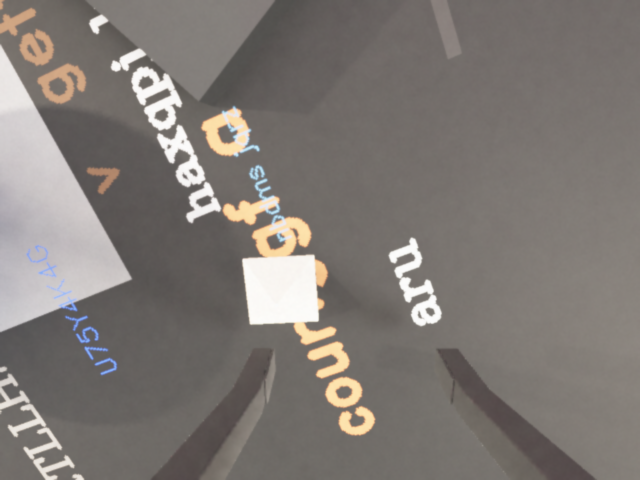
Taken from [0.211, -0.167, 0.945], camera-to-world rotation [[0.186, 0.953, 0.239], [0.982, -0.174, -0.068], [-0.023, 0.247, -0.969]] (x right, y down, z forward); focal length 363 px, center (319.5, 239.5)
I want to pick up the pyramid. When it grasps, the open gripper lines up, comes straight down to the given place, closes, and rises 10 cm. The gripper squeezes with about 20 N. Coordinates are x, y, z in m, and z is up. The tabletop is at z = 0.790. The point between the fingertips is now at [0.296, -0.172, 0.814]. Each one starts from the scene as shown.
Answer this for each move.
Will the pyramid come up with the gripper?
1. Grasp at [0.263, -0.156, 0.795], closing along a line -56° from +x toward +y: No.
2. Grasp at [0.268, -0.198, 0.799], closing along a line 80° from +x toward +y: No.
